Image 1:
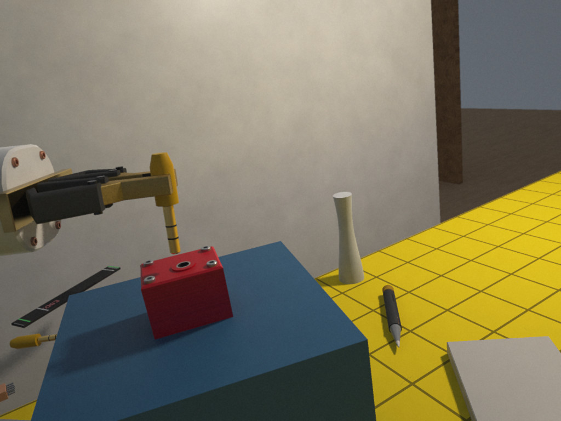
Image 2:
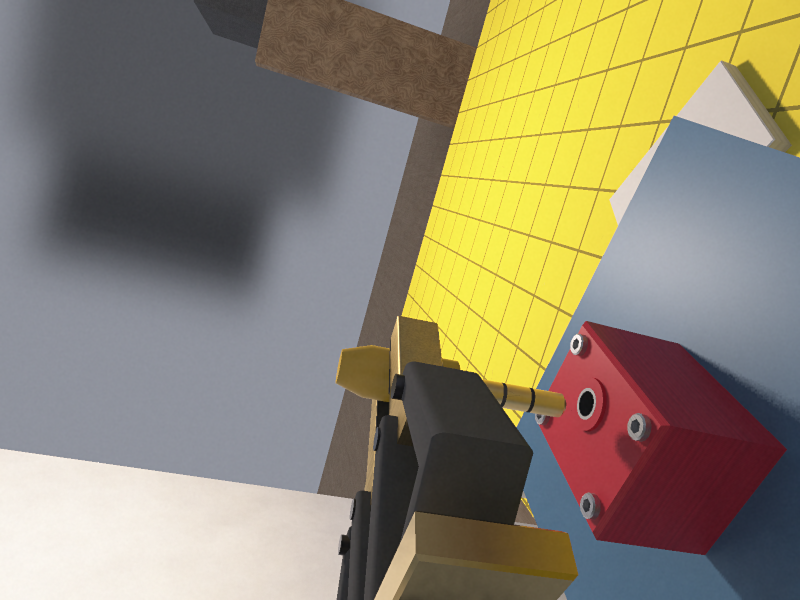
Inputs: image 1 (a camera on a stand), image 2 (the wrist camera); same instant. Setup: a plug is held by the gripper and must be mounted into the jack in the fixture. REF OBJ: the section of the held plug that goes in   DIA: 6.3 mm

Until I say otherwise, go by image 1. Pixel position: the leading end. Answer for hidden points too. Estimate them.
x=175, y=253
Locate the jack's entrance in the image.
x=183, y=264
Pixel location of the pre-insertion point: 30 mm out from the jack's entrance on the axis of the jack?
x=172, y=217
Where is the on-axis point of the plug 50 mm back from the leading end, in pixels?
x=162, y=169
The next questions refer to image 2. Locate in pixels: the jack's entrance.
x=586, y=403
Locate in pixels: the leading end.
x=562, y=406
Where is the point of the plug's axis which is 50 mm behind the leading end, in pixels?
x=375, y=372
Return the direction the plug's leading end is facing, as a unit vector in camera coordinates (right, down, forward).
[0.97, 0.19, 0.15]
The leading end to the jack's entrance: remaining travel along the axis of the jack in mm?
8.3 mm
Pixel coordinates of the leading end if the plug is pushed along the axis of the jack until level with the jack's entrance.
x=589, y=411
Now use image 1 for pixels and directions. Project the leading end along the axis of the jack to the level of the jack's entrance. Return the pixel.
x=178, y=265
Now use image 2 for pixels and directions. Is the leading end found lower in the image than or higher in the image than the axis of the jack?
Lower
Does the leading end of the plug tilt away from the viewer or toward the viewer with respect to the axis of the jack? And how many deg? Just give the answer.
Toward, 6°
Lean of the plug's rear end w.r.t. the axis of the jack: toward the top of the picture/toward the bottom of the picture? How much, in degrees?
Down, 1°
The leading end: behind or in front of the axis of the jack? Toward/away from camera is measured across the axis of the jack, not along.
In front
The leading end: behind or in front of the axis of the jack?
In front
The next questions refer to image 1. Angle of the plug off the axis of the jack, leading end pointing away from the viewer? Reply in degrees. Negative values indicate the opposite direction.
-4
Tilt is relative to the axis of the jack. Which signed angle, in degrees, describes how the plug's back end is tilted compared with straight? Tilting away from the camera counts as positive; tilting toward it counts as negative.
+4°
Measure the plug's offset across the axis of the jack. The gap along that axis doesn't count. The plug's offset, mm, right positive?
-2.9 mm
